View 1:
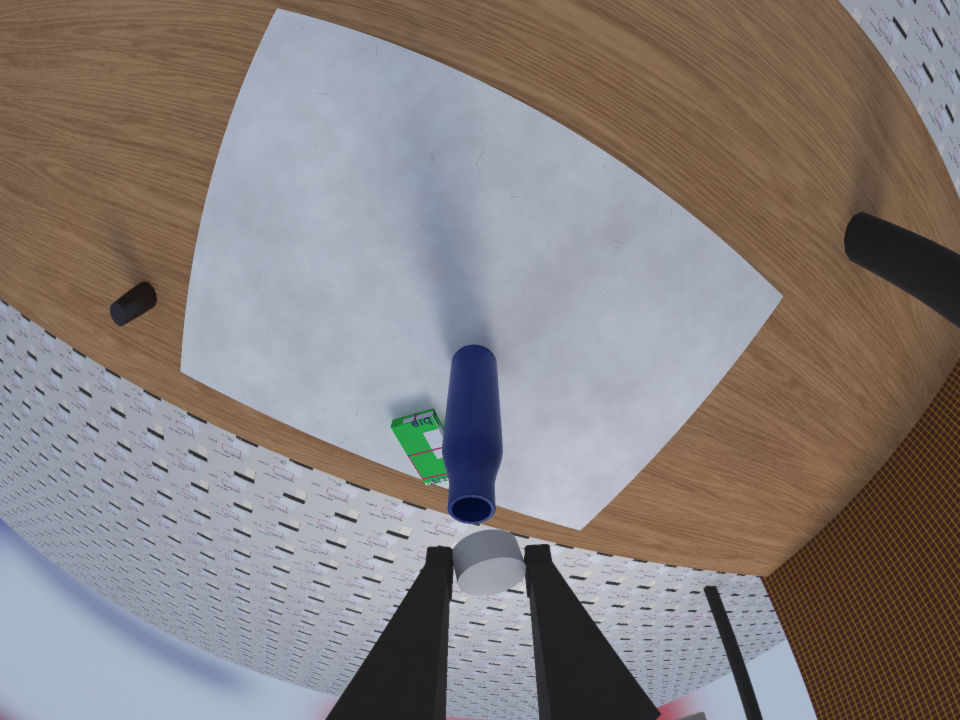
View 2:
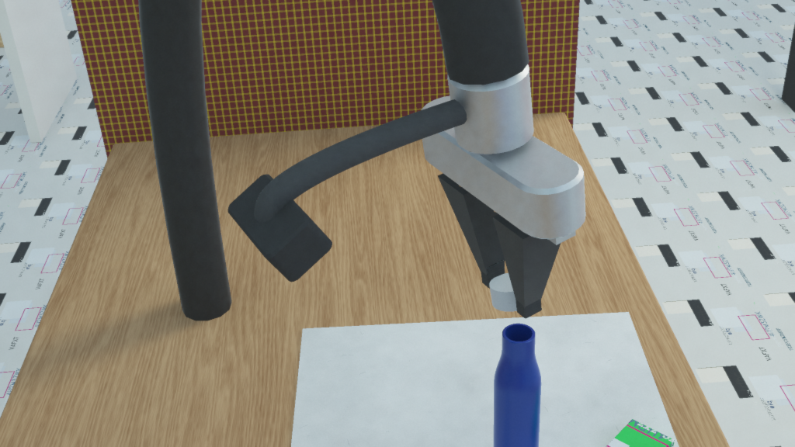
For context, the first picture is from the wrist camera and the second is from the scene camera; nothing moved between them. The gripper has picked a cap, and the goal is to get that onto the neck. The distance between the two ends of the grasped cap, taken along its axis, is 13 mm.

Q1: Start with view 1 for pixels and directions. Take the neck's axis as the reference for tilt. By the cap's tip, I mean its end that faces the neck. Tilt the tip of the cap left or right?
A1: Right
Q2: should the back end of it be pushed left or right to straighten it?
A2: left
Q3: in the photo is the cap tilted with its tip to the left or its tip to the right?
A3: left
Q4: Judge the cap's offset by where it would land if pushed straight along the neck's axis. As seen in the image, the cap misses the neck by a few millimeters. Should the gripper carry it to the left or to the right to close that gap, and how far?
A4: To the left, 5.2 mm
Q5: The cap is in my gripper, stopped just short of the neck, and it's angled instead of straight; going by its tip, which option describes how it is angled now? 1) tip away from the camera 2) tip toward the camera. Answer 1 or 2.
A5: 1
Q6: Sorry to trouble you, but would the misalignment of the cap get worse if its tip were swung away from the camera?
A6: Yes
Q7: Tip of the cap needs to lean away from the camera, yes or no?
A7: No
